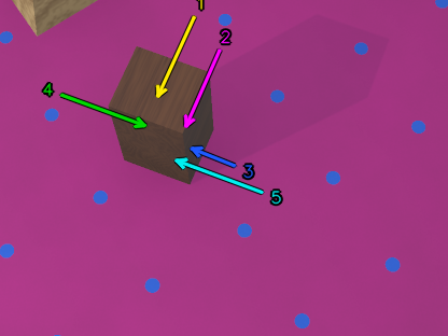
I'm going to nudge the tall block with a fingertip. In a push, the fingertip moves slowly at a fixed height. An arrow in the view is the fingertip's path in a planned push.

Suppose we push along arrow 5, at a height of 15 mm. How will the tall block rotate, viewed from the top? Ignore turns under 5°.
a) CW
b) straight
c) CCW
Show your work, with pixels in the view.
The push goes from (261, 192) to (176, 160).
In the view, it goes mostly left.
The center of mass is at (164, 118). Projected to the push's height, it's at (167, 132).
The push's line passes below the center of mass.
Pushing left, below the center of mass, turns it clockwise.
Answer: a
